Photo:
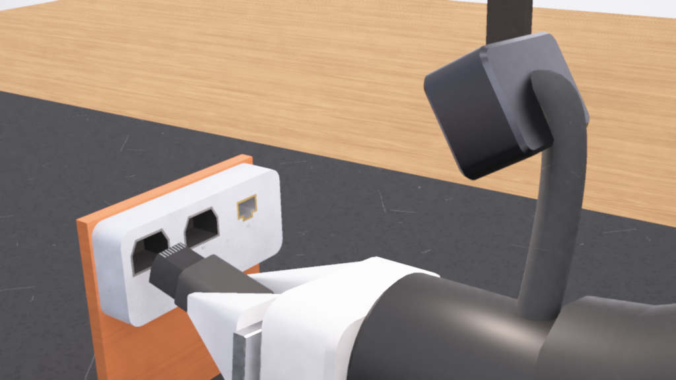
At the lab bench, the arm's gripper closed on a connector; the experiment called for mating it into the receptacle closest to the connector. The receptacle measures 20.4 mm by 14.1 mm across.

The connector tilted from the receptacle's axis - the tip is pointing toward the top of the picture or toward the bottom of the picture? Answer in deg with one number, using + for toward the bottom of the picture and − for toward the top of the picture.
-13

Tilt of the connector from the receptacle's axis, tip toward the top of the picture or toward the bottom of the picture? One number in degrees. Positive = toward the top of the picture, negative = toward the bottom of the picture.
13

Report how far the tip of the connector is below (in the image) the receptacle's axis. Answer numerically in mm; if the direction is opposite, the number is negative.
1.6

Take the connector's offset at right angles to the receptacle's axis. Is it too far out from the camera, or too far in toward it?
Too far out from the camera, 1.1 mm.

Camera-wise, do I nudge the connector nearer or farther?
nearer

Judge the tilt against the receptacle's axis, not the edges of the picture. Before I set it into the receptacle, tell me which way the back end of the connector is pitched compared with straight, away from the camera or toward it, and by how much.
Away from the camera by 13°

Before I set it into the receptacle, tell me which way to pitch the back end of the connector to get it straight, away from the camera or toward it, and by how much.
Toward the camera by 13°
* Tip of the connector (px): (166, 260)
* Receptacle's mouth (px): (150, 251)
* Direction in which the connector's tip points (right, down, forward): [-0.80, -0.45, 0.39]
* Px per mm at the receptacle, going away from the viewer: 1.6
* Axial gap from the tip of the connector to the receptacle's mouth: 9.8 mm
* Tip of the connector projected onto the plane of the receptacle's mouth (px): (151, 255)
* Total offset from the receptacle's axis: 1.9 mm
